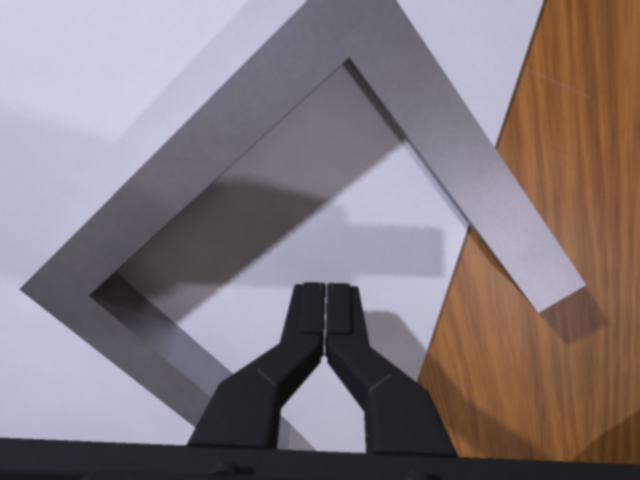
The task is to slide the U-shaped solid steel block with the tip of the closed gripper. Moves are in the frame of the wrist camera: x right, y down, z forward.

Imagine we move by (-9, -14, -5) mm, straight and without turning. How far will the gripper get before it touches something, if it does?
All the way
